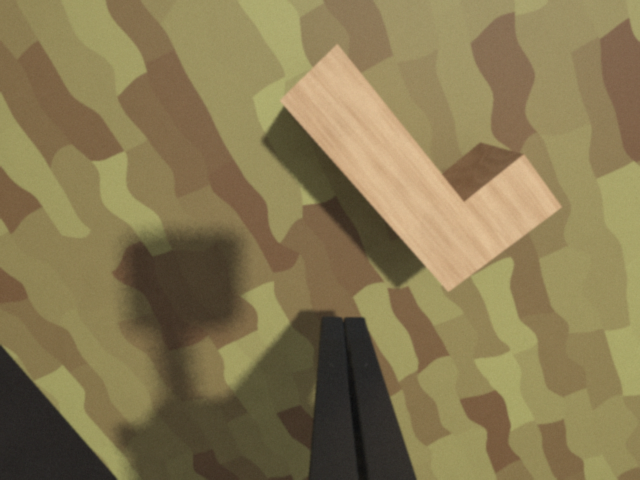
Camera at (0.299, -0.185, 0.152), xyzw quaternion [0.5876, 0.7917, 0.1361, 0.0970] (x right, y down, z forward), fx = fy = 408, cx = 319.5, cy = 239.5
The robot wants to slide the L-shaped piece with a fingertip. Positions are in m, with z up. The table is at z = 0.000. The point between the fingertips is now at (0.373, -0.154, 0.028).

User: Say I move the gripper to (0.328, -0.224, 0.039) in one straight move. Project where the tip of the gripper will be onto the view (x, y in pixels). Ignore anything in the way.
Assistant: (150, 161)

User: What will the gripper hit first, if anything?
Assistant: Nothing
